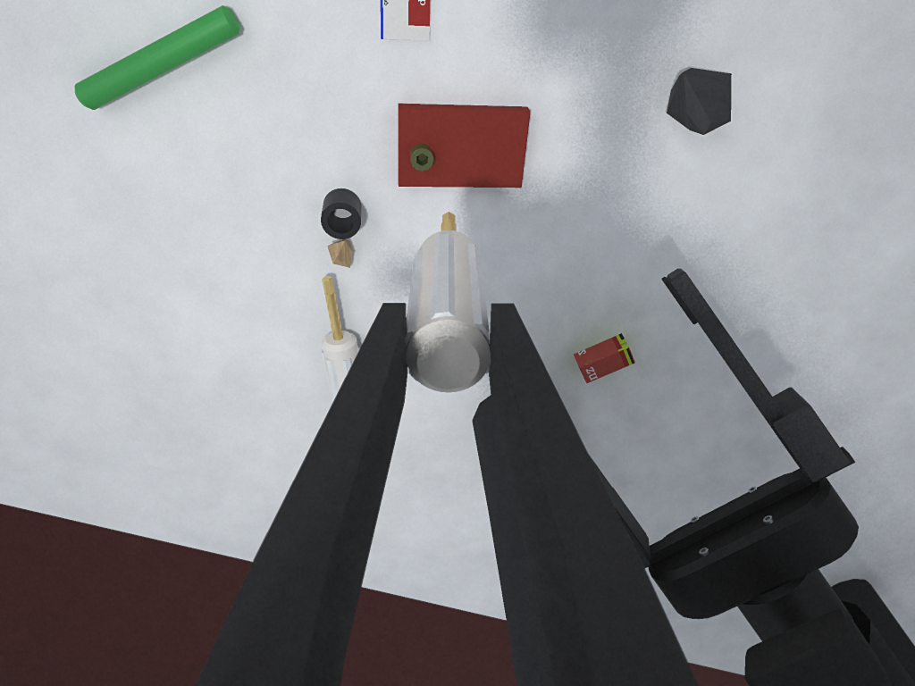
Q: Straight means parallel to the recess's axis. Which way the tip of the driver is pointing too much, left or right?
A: It points too much to the right.

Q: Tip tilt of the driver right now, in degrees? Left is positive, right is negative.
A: -4°

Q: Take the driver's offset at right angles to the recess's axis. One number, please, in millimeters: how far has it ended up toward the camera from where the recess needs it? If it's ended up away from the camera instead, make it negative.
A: +2.9 mm

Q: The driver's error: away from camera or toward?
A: Toward the camera.

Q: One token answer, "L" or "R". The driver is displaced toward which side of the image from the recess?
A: R

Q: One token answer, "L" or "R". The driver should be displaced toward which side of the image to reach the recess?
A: L

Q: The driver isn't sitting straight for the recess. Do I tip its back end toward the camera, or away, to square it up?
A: Away

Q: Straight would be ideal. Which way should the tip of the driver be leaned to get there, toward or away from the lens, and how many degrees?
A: Toward the lens, 7°

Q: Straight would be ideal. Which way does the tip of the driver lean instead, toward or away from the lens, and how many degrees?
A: Away from the lens, 7°
